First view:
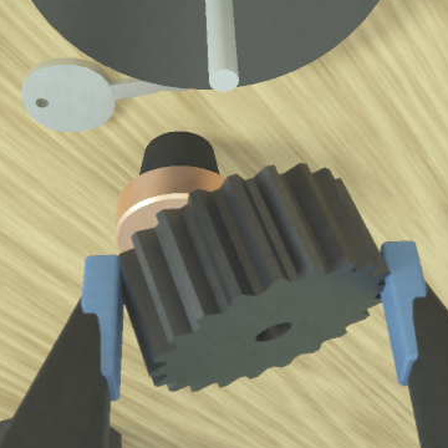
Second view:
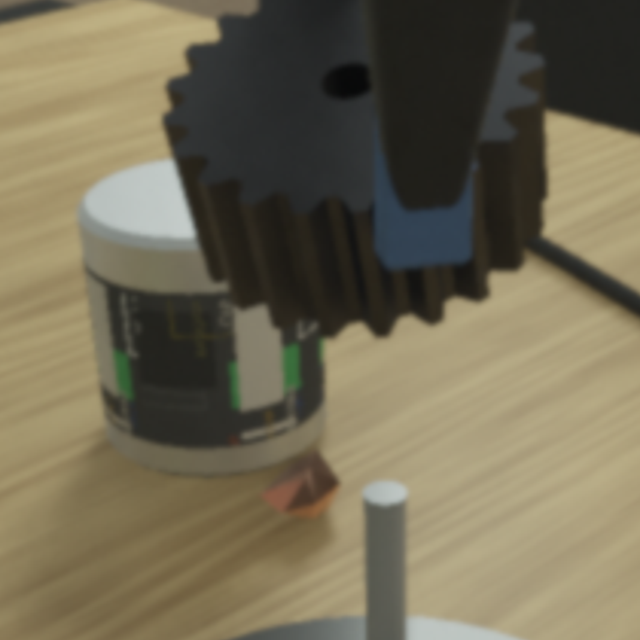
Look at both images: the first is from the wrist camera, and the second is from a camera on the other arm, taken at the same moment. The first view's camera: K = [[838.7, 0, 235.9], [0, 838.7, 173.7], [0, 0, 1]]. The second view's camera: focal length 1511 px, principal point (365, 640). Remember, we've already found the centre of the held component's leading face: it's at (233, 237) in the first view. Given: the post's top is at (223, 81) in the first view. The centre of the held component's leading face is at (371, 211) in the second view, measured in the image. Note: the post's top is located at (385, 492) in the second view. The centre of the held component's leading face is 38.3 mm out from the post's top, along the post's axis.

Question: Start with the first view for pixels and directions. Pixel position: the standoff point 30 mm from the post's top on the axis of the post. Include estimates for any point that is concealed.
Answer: (231, 195)

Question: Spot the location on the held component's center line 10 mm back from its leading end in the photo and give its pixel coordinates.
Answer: (255, 288)

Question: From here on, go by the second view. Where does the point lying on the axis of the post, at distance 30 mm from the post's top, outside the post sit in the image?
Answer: (382, 277)

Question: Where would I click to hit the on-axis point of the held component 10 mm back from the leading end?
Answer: (359, 141)

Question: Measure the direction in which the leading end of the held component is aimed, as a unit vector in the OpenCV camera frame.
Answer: [0.13, 0.54, 0.83]

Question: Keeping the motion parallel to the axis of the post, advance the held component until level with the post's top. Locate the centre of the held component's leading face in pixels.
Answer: (375, 493)

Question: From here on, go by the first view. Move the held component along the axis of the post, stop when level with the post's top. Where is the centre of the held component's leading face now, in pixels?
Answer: (223, 85)

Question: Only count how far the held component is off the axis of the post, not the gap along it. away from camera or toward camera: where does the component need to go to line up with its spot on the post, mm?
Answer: toward camera, 1.3 mm

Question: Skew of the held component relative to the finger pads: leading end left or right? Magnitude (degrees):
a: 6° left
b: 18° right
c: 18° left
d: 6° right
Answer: c

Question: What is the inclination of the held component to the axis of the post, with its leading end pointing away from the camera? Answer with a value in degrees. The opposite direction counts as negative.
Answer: -12

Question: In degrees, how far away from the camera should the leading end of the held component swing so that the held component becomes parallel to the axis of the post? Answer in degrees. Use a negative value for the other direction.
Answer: 12

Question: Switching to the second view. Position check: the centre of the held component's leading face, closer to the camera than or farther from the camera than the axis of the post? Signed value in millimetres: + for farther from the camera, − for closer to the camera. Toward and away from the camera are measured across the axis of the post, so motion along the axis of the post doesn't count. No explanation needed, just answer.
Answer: -0.2
